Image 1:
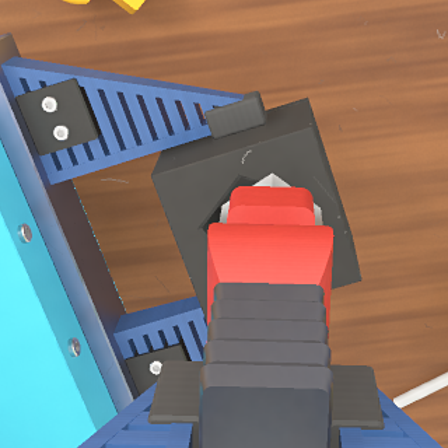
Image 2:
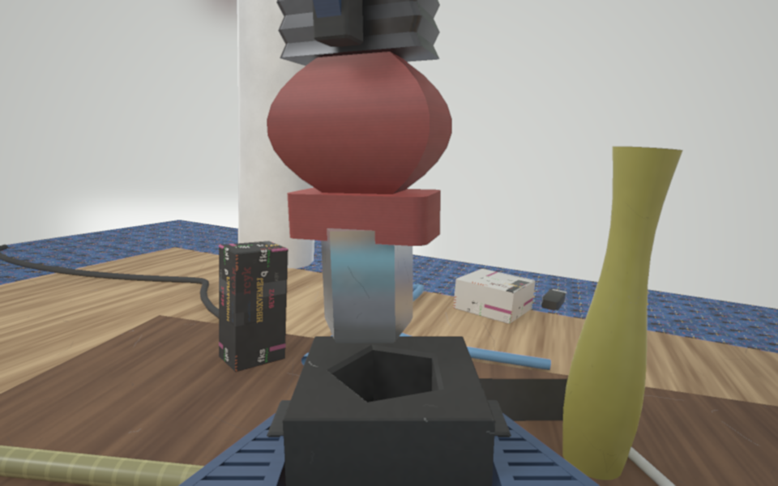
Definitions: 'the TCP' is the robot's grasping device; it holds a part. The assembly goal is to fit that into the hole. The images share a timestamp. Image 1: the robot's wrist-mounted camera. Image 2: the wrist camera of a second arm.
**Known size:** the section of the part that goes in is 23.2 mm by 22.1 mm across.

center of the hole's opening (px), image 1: (258, 229)
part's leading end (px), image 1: (271, 219)
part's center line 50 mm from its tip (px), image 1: (268, 328)
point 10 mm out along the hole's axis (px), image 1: (257, 247)
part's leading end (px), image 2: (367, 327)
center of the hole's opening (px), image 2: (388, 370)
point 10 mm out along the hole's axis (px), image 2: (388, 332)
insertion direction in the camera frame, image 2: [0.00, 0.98, 0.21]
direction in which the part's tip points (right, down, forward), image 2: [0.01, 0.98, 0.21]
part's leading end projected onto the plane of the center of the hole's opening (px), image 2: (368, 360)
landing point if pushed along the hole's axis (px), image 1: (271, 205)
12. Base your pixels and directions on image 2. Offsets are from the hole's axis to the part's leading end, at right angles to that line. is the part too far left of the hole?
yes
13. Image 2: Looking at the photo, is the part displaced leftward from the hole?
Yes
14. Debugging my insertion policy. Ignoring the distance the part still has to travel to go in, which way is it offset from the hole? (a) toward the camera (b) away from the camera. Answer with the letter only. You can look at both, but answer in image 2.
b
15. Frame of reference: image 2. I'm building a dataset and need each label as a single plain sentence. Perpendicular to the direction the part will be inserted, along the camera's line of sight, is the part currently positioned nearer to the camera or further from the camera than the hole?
It is positioned further from the camera.
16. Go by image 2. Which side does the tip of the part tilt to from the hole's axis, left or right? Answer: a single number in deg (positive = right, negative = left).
1
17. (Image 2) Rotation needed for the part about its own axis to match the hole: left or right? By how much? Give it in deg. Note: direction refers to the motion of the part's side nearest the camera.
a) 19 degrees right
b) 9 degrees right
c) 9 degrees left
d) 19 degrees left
a
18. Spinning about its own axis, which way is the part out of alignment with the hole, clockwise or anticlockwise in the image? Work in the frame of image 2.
It's out clockwise.
